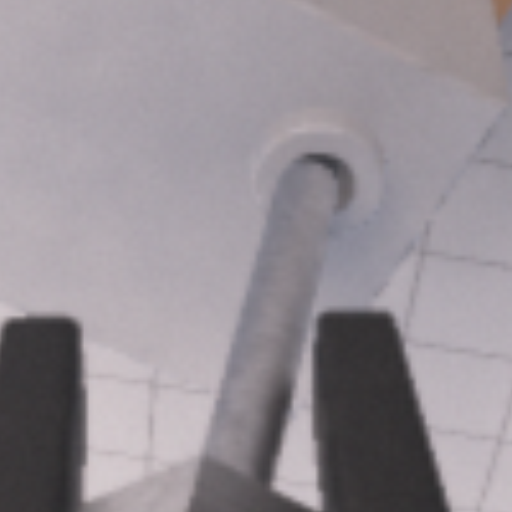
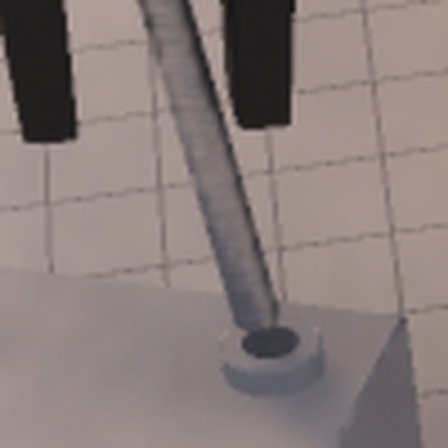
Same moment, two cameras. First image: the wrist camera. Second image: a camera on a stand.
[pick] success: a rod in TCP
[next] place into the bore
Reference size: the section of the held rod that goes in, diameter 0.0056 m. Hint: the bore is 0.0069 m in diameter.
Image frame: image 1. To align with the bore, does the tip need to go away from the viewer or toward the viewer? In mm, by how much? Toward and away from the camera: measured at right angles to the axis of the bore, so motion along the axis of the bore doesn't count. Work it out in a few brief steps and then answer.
Image 1: tip at [308, 185], bore at [318, 185]
Image 2: tip at [258, 320], bore at [270, 342]
Let g be the gap along the axis, d the offset away from image 1's camera, and s the offset to the right in image 1
s ≈ -0.9 mm
In image 1 it looks 0.1 mm out along the axis: 0.51 g + 0.86 d = 0.1
In image 2 it looks 2.7 mm out along the axis: 0.82 g - 0.57 d + 0.03 s = 2.7
Solving: g = 2.4 mm, d = -1.3 mm
=> 1.3 mm away
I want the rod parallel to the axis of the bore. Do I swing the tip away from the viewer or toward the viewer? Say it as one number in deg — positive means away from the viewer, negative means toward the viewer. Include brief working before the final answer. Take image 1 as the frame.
If it were straight, the rod would be seen about 31° from end-on
It's seen about 31° from end-on
Its rear end leans 31 - 31 = 0°
=> 0
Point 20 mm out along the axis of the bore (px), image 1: [315, 310]
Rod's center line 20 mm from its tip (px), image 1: [277, 309]
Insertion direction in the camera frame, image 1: [0.07, -0.66, 0.75]
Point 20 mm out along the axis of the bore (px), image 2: [247, 198]
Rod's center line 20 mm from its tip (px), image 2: [216, 178]
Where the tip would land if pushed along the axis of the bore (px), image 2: [261, 336]
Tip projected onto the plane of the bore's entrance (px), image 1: [308, 172]
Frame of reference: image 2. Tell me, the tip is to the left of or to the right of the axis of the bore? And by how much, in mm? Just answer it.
1.0 mm left
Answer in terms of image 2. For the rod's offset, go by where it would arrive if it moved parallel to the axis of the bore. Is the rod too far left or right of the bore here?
left
